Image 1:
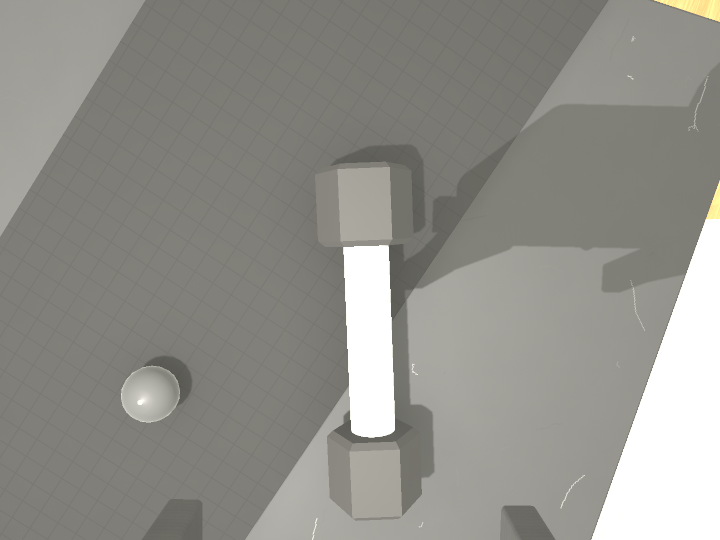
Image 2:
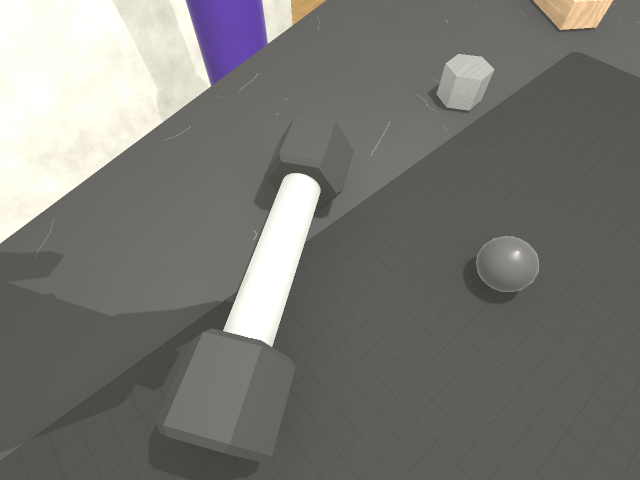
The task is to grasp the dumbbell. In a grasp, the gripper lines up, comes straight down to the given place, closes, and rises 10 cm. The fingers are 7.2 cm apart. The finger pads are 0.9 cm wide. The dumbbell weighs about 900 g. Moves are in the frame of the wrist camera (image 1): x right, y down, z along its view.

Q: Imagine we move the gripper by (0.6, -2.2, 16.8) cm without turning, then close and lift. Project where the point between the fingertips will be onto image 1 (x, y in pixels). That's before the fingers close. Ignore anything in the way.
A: (367, 341)

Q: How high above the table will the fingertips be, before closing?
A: 1.5 cm

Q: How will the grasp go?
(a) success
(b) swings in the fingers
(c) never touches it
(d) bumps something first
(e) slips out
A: a
